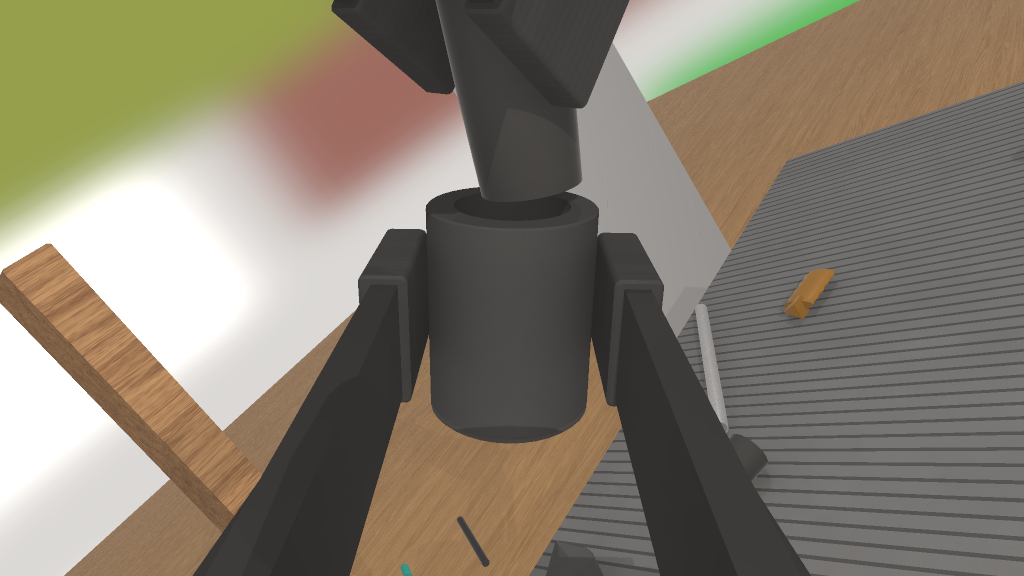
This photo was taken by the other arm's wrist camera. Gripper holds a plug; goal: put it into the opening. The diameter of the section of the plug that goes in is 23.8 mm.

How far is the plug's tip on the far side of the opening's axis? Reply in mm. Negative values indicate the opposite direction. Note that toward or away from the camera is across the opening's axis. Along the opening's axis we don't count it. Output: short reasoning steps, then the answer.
Tip at (531, 186), opening at (512, 204)
Gap along the axis ≈ 2.9 mm
Pushed straight in, it lands at (531, 199)
Its miss has a component of 5.6 px farther from the camera
Scale that way ≈ 1.17 px/mm
Offset = 5.6 / 1.17 = 4.8 mm
Answer: +4.8
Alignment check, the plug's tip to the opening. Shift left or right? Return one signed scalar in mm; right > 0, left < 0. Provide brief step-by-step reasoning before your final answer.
Tip at (531, 186), opening at (512, 204)
Gap along the axis ≈ 2.9 mm
Pushed straight in, it lands at (531, 199)
Its miss has a component of 18.7 px right
Scale that way ≈ 4.75 px/mm
Offset = 18.7 / 4.75 = 3.9 mm
Answer: -3.9
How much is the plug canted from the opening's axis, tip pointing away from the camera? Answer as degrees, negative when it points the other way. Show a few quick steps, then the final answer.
If it were straight, the plug would be seen about 77° from end-on
It's seen about 76° from end-on
Its tail end leans 77 - 76 = 1° closer to the camera, so its tip points farther from the camera
Answer: +1
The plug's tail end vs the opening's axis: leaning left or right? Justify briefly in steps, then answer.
Tip at (531, 186)
20 mm back along its center line: (516, 90)
If it were straight, that would be at (534, 88)
The difference has a component of 18.3 px left
At about 4.96 px/mm, that's 18.3 / 4.96 = 3.7 mm
Its tail end leans asin(3.7 / 20) = 11° that way, so its tip points right
Answer: left
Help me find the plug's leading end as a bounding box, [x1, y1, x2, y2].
[481, 172, 582, 201]
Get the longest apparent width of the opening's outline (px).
117 px
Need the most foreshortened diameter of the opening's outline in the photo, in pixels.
29 px
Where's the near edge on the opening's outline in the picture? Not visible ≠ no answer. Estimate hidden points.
(511, 220)
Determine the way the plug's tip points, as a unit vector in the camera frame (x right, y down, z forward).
[0.17, 0.91, 0.37]
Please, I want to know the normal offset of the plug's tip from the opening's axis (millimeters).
6.2 mm
